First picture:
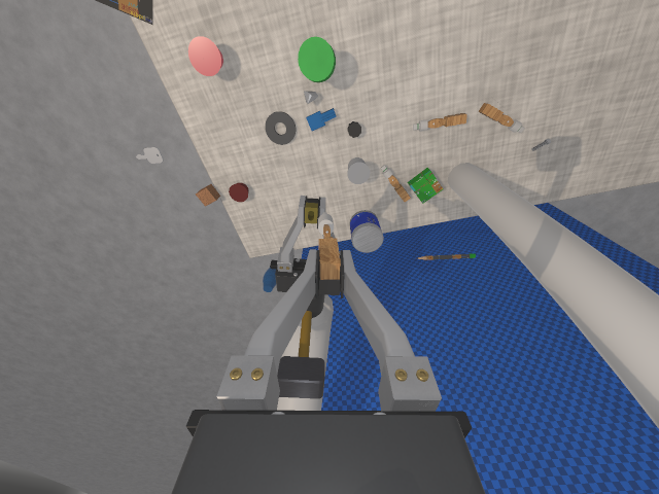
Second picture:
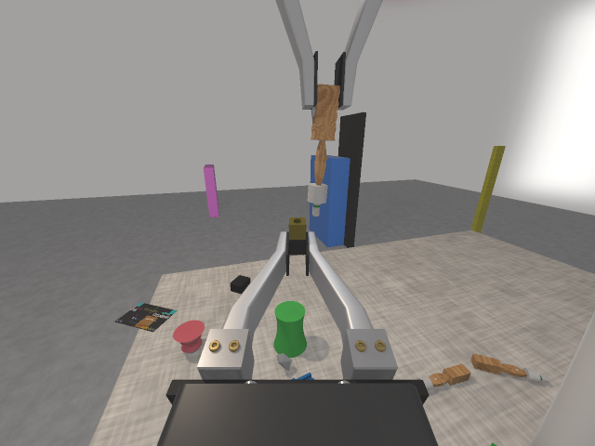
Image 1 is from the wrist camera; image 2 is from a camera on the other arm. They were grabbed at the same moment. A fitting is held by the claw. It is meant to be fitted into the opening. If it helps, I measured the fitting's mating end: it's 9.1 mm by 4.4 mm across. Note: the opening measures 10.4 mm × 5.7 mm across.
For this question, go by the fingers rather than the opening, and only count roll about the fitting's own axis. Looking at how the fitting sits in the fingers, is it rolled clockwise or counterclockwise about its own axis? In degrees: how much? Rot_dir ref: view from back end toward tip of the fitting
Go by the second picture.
Can't tell exactly from this view: somewhere between 13° clockwise and 15° counterclockwise. I'd look again from closer, or from another side.
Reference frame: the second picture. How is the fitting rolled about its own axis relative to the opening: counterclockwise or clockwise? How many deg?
Hard to tell from this view: probably between 14° clockwise and 14° counterclockwise. I'd look again from closer, or from another side.
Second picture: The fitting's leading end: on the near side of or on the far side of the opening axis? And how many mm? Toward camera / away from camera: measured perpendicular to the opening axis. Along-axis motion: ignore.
far side, 3 mm
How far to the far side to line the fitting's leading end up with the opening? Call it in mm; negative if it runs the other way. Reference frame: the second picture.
-3
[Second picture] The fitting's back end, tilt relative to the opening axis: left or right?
right
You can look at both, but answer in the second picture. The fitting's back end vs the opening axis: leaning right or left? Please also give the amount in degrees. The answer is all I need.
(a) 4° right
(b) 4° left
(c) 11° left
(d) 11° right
a
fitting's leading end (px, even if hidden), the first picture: (325, 216)
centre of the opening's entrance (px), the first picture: (311, 215)
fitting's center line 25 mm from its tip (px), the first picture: (326, 229)
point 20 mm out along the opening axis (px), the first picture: (309, 225)
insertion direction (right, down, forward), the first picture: [0.00, -0.55, 0.84]
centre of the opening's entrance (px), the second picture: (297, 221)
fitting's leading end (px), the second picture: (315, 214)
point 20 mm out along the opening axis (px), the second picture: (297, 193)
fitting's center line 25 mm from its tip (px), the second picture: (318, 180)
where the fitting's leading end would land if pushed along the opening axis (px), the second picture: (315, 219)
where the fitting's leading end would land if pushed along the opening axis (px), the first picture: (325, 214)
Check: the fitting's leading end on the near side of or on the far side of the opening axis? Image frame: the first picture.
near side
